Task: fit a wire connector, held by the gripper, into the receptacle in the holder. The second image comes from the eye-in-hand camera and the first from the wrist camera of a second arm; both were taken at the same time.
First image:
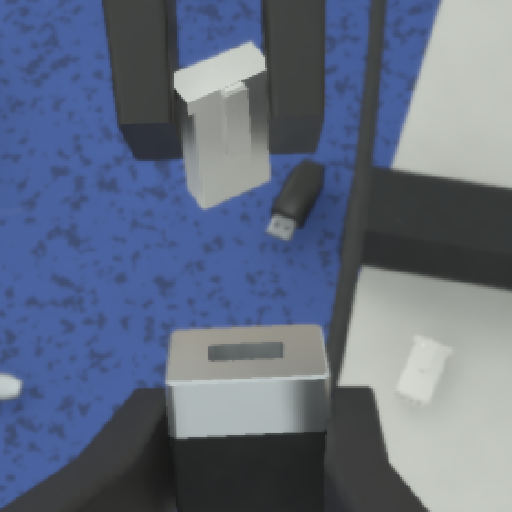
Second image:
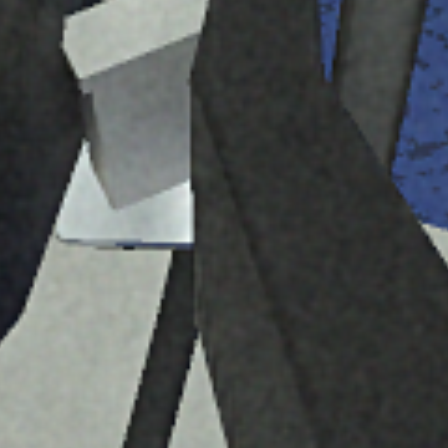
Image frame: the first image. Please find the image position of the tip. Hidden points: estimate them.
(228, 184)
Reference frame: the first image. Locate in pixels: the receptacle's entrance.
(246, 351)
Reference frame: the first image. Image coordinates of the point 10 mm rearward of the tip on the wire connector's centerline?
(224, 130)
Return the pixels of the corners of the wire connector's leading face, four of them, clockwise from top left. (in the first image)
(186, 188), (252, 159), (271, 181), (204, 211)
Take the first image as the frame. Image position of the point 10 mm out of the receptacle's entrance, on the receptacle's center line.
(243, 287)
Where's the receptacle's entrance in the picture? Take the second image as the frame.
(180, 150)
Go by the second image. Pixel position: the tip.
(162, 164)
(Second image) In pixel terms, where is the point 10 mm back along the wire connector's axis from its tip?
(152, 94)
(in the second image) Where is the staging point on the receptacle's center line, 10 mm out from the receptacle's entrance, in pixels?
(167, 142)
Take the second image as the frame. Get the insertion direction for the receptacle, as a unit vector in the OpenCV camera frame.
[0.11, 0.17, 0.98]
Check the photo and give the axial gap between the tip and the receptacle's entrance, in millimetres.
24.1
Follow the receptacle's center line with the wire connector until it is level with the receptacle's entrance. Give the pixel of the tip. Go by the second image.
(194, 179)
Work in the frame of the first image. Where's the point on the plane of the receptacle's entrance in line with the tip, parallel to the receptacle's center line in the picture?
(237, 343)
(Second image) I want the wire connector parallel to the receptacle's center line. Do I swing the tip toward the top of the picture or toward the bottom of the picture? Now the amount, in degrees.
28.9° up
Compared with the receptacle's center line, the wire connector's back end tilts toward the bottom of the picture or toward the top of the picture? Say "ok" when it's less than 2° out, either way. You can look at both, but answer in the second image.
up
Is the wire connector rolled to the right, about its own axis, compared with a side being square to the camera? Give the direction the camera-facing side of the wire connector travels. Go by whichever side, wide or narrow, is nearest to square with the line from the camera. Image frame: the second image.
yes
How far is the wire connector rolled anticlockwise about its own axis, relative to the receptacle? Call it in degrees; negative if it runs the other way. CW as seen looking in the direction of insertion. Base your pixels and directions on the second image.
28.2
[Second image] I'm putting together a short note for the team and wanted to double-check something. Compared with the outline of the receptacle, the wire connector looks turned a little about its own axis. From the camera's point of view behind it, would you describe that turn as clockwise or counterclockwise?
Counterclockwise
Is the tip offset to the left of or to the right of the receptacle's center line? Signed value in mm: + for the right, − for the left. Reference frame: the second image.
1.2
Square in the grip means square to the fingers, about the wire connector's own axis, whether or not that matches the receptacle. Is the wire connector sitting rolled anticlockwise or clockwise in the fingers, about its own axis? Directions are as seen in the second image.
anticlockwise
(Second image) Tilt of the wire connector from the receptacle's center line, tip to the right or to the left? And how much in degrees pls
1.5° left
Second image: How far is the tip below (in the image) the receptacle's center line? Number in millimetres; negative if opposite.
2.7
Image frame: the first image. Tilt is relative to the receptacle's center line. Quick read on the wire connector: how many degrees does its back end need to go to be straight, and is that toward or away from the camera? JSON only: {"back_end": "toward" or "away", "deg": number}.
{"back_end": "away", "deg": 28.9}
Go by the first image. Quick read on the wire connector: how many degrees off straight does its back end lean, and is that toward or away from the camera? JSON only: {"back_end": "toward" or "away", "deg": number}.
{"back_end": "toward", "deg": 28.9}
